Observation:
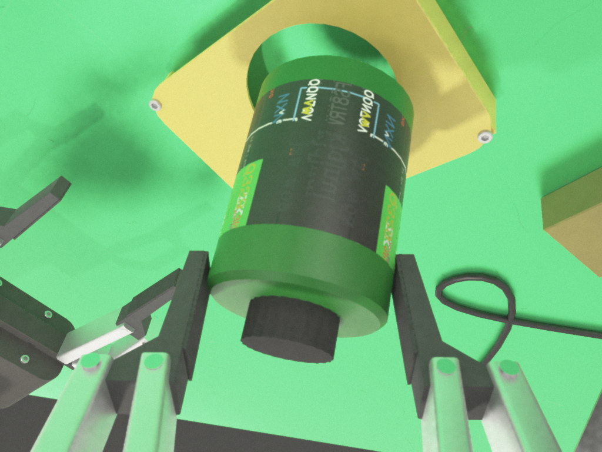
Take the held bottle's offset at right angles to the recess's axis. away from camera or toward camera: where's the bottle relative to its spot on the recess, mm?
toward camera, 8 mm

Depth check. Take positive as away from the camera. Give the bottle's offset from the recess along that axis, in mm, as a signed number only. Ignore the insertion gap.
-8

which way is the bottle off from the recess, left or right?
right

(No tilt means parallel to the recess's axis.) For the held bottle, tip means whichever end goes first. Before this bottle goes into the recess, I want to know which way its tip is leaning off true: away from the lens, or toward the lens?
Toward the lens

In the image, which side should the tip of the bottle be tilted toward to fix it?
Right
